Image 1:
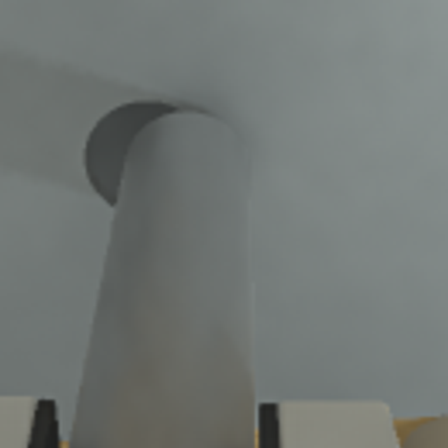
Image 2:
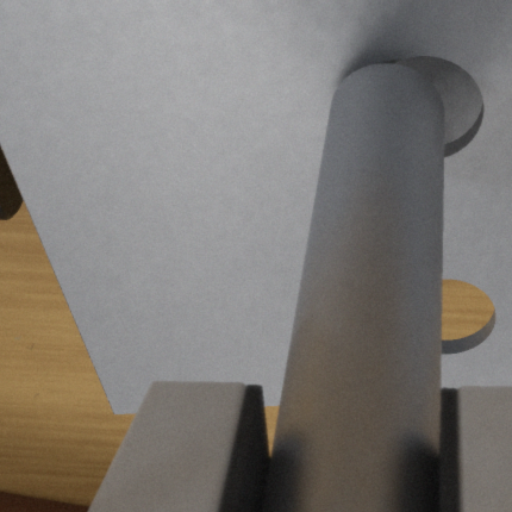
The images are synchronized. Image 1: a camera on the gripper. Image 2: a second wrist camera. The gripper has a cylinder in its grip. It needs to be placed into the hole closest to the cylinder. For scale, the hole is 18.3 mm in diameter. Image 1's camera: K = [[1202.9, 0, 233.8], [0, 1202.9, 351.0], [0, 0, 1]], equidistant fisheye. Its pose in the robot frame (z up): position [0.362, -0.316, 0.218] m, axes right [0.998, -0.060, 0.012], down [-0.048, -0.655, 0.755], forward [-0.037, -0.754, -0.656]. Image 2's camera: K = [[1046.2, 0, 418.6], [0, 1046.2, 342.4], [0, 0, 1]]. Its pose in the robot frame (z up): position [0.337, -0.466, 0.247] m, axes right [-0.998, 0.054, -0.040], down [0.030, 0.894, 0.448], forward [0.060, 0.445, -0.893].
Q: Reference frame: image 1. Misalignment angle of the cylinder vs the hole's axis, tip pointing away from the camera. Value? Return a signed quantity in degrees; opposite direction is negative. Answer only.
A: 0
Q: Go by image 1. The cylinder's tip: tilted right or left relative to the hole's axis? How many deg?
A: left, 1°
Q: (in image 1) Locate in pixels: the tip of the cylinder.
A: [187, 169]
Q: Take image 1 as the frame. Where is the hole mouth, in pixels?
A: [148, 160]
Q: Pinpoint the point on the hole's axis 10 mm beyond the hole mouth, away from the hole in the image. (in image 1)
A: [142, 190]
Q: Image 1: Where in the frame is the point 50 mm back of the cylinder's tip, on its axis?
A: [169, 366]
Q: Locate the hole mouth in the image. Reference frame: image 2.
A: [424, 110]
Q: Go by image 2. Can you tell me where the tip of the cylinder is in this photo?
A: [387, 115]
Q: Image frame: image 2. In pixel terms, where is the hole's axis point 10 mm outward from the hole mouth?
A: [424, 145]
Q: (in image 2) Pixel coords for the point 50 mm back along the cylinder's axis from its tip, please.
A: [367, 336]
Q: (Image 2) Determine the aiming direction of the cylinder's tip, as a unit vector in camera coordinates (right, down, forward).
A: [0.03, -0.68, 0.73]
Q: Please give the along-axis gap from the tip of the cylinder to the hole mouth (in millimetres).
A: 2.4 mm
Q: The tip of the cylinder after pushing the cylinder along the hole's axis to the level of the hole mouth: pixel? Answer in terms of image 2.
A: [388, 108]
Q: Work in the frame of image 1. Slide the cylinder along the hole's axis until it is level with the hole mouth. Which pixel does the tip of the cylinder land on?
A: [188, 163]
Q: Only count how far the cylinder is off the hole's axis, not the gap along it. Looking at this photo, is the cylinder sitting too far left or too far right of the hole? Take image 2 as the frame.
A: It's sitting too far left.
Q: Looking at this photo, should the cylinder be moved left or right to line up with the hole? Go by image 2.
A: It should be moved right.
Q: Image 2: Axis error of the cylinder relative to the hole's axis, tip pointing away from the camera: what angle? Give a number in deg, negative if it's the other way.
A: 0
